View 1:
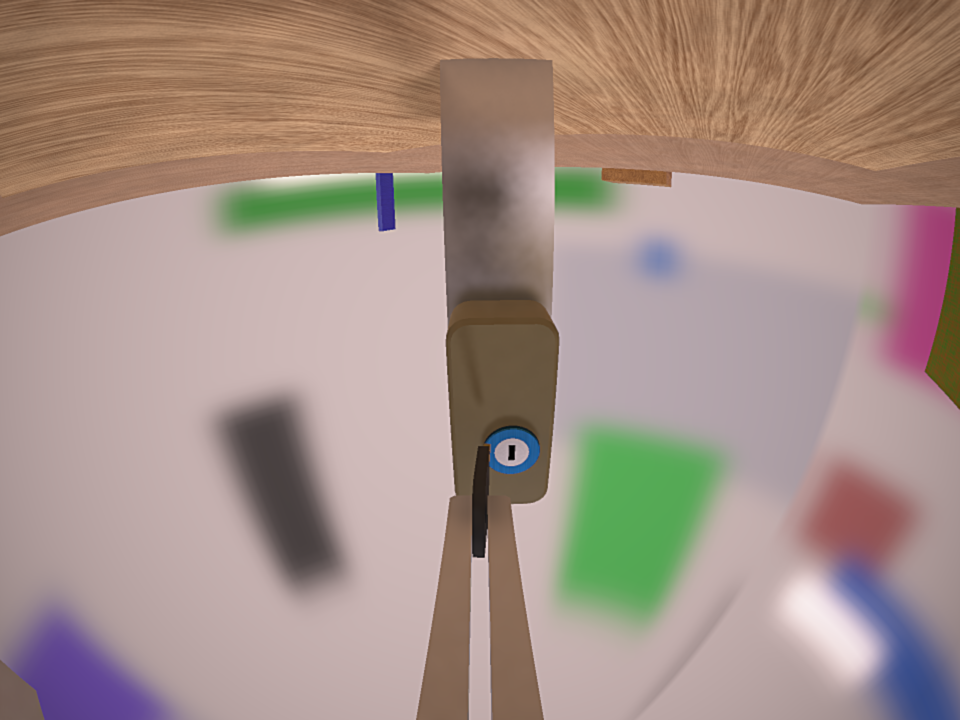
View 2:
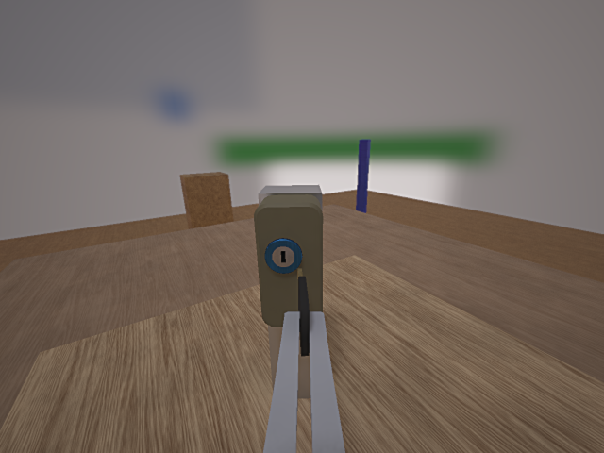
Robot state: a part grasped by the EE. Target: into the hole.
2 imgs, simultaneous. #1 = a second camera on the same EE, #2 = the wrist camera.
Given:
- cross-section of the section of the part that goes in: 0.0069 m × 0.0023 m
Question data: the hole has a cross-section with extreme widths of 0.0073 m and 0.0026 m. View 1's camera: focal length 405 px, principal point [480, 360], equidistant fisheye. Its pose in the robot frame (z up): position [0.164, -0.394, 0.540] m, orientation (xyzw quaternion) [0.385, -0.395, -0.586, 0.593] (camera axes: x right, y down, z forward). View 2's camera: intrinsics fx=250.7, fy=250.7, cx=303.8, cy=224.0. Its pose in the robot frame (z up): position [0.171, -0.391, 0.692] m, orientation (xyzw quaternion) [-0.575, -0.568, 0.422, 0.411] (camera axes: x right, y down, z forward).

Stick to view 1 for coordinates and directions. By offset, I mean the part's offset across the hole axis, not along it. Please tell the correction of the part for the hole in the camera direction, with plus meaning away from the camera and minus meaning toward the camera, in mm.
+7 mm

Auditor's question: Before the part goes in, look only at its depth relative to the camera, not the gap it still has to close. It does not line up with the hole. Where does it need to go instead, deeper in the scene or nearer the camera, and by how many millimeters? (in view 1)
Deeper in the scene, 7 mm

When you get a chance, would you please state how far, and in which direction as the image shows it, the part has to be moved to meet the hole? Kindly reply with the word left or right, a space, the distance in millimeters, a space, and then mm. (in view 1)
right 9 mm

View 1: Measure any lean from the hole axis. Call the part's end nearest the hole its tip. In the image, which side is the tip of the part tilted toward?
Right

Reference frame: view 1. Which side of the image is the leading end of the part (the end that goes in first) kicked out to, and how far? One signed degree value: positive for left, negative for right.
-3°

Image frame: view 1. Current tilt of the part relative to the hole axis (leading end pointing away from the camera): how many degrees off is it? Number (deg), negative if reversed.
7

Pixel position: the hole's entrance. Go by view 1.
[511, 452]

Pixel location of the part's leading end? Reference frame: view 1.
[487, 446]

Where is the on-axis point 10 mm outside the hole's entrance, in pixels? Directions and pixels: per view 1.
[513, 468]

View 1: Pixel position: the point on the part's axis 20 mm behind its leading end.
[484, 476]

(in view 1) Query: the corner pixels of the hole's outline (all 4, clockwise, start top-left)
[508, 444], [515, 444], [514, 460], [508, 460]

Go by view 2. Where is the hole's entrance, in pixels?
[283, 257]

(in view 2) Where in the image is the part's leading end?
[299, 270]

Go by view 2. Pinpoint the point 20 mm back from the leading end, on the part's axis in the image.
[301, 293]

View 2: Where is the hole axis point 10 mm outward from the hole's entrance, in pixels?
[281, 265]

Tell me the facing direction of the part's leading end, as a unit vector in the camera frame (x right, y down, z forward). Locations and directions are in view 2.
[-0.07, -0.41, 0.91]

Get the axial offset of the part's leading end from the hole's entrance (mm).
4

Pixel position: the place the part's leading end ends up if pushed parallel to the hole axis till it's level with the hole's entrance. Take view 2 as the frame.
[299, 266]

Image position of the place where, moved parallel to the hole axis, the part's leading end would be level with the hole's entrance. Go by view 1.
[487, 439]

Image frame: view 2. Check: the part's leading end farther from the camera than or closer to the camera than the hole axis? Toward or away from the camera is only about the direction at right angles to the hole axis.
farther

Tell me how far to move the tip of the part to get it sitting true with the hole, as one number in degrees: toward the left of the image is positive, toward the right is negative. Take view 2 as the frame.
-5°

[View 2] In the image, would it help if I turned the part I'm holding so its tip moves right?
Yes
